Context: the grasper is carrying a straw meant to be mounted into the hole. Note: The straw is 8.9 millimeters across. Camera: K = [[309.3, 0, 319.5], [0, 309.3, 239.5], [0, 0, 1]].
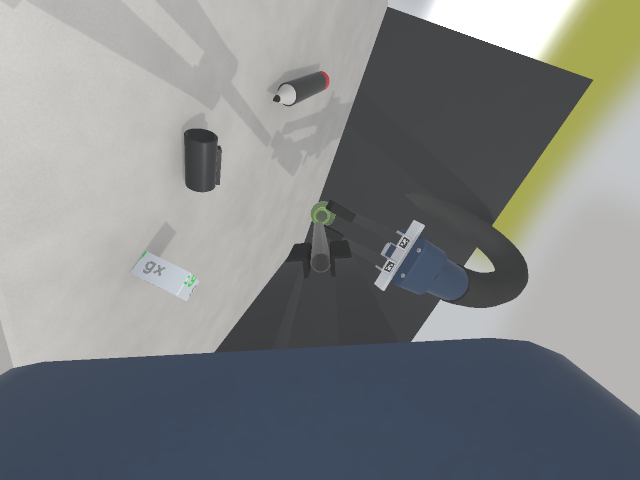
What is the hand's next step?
Tilt the straw's tail end 3° left, pivoting on its tip. Shift the straw 2.1 mm right and 8.2 mm up in the image. Then guide it straight in.
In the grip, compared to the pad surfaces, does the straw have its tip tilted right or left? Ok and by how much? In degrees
Left, 3°
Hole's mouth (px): (321, 216)
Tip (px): (318, 226)
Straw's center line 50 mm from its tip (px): (319, 234)
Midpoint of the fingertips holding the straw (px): (321, 250)
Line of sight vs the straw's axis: 7°
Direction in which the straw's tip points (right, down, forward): [-0.01, -0.16, 0.99]
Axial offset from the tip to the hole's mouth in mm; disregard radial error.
Can't tell exactly when looking along the axis: probably 0 to 28 mm. A look from the side would help.
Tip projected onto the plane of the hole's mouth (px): (319, 225)
